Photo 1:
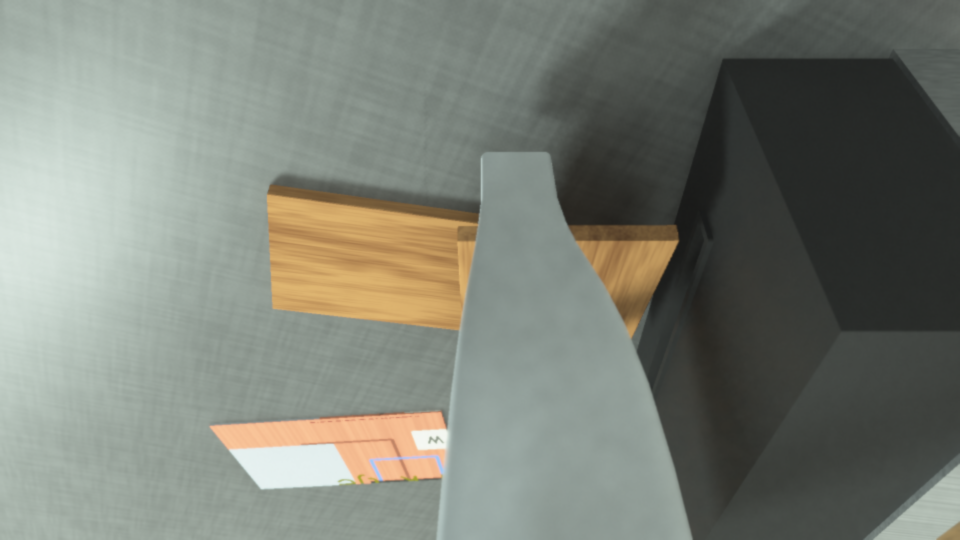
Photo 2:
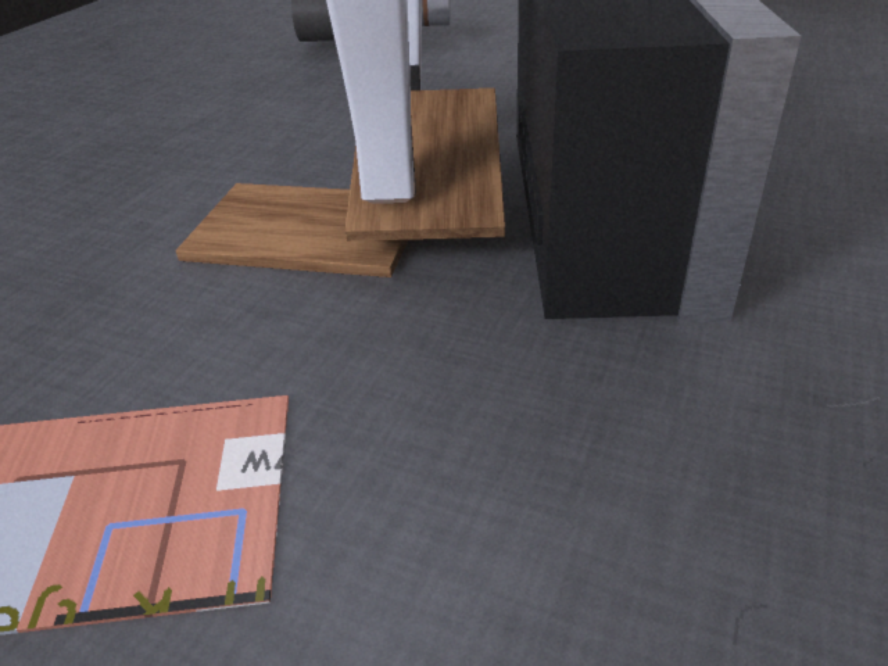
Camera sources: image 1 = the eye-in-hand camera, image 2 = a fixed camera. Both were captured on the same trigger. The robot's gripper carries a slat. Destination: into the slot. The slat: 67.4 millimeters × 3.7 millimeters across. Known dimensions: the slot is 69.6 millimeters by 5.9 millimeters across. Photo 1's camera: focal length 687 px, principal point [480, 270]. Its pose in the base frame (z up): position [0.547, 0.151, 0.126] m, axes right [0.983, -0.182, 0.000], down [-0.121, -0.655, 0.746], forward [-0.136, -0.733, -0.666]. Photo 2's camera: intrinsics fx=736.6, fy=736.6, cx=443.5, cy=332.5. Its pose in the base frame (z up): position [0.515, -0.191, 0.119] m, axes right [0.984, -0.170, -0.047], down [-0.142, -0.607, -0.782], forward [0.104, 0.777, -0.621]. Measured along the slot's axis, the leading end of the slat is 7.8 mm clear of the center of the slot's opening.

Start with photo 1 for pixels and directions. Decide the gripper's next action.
Roll the slat 12.6° counterclockwise, as seen from its tail end. Move the slat 0.53 cm down in the image and 0.66 cm farther from the camera. Then guide it straight in.
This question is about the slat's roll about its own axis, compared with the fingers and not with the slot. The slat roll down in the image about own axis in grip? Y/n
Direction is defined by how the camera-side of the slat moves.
Yes
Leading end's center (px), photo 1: [643, 306]
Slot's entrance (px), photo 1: [668, 327]
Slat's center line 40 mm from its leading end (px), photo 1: [480, 307]
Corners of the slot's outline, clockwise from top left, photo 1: [698, 221], [704, 240], [645, 408], [642, 391]
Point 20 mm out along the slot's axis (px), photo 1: [589, 327]
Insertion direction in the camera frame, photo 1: [1.00, 0.00, 0.00]
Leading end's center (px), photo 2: [499, 155]
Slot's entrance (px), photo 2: [527, 166]
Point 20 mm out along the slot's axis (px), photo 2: [460, 169]
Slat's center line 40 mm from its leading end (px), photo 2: [369, 159]
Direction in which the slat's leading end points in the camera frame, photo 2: [1.00, -0.02, -0.04]
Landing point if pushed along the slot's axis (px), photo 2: [525, 154]
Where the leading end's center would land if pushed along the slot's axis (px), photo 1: [675, 306]
